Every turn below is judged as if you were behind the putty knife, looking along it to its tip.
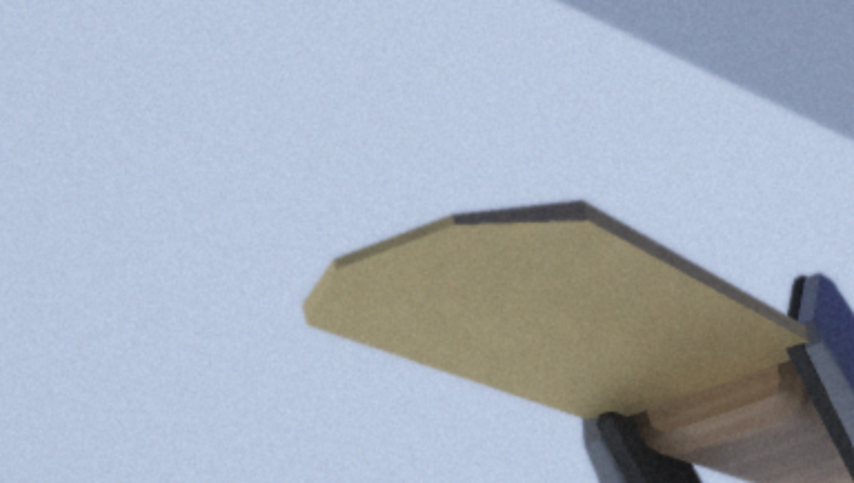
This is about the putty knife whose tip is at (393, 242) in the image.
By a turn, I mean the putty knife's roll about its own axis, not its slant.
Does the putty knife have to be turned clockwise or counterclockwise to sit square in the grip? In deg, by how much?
clockwise, 5°
